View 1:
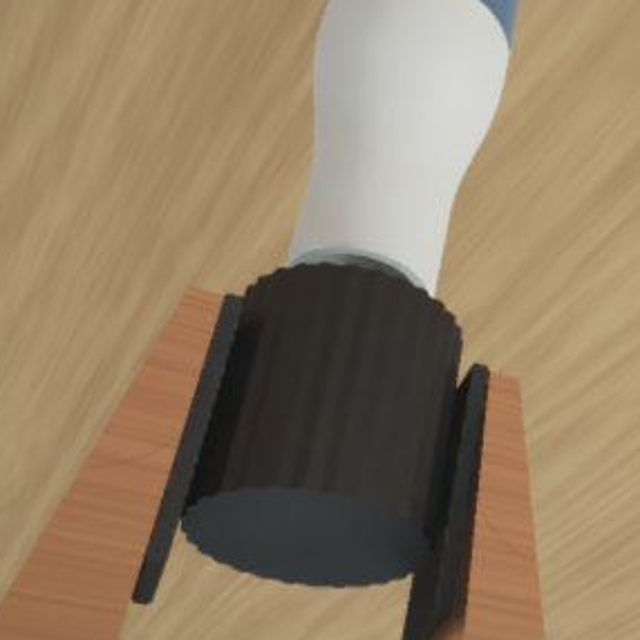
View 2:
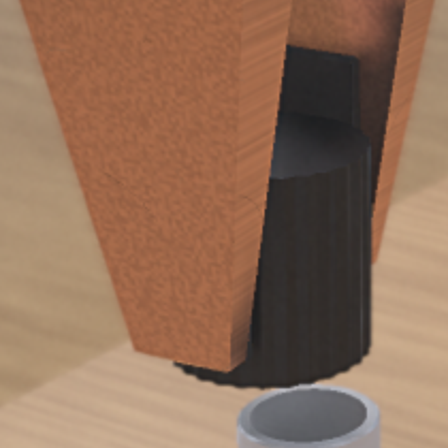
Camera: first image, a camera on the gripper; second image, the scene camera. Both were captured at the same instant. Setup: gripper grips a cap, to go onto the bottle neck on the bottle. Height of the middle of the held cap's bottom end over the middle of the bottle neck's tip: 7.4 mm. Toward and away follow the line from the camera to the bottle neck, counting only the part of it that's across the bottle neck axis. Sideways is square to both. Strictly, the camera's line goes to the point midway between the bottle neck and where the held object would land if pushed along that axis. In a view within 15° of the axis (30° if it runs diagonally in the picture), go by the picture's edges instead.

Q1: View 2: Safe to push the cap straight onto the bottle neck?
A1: Not yet. Shift the cap 4 mm right and 2 mm towards the camera. Then push it straight on.
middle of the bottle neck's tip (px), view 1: (358, 290)
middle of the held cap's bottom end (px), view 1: (353, 328)
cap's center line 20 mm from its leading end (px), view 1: (315, 510)
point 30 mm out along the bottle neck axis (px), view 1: (296, 553)
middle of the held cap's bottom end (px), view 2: (271, 346)
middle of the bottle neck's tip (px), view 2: (308, 414)
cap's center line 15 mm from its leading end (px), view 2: (268, 215)
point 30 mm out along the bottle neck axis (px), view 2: (301, 155)
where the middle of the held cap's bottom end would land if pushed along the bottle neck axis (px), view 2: (273, 407)
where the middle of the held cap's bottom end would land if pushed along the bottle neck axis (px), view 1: (367, 268)
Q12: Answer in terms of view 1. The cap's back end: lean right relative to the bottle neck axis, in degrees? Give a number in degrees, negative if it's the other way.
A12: 1
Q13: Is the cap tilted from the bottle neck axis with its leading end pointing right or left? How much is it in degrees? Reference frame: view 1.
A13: left, 1°
